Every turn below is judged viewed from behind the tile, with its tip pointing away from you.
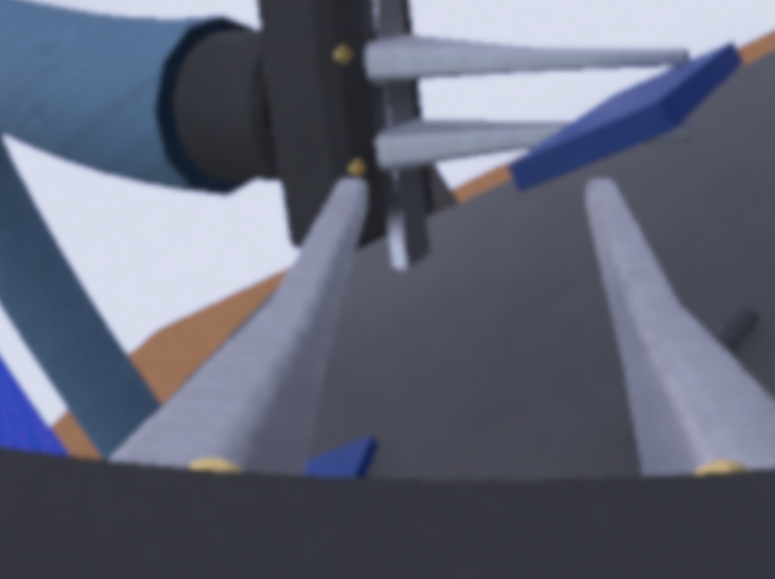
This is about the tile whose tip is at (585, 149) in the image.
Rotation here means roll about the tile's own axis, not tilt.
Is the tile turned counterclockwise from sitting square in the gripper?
No

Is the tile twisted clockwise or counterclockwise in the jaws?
Clockwise
